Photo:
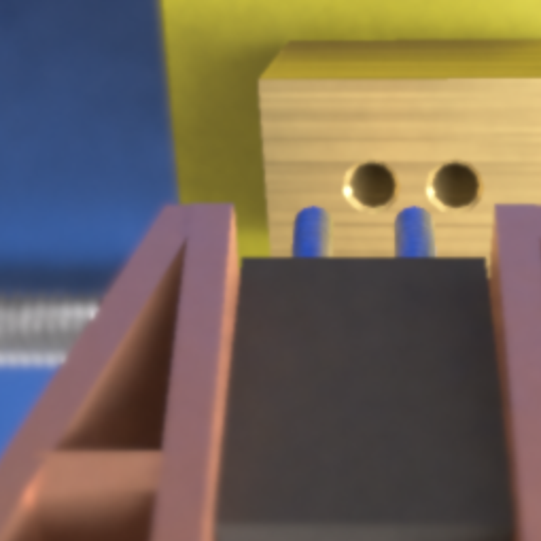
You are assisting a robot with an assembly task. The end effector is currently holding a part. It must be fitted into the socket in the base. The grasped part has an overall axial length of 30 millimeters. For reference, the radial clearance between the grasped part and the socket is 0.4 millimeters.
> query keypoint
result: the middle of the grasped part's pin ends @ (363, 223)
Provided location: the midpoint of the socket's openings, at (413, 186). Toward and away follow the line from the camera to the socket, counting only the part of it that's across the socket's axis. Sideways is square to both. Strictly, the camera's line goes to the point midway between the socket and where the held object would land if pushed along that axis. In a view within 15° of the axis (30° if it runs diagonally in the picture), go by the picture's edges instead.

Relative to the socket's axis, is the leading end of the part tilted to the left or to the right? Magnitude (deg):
Left, 11 degrees

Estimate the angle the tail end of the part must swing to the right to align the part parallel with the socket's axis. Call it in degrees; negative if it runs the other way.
-11

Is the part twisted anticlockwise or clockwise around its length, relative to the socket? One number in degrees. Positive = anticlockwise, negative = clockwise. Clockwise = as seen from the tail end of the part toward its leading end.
-3

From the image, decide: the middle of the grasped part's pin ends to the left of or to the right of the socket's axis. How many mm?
Left, 2 mm

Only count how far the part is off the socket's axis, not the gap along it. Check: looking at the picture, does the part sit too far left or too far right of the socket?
Too far left

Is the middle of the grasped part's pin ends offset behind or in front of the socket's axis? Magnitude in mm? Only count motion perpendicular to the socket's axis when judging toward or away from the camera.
In front, 4 mm

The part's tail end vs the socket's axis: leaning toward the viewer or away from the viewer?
Away

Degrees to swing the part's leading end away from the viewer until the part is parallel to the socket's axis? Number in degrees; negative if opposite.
4

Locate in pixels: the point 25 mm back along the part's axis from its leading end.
(363, 519)

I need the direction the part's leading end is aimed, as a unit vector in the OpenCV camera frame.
[0.00, -0.59, 0.81]

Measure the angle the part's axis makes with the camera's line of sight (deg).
28 degrees

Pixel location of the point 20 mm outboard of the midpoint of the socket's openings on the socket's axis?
(362, 309)

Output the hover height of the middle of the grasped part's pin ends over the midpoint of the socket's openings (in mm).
18 mm

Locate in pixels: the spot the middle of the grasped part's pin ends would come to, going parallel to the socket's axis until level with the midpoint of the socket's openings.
(410, 122)
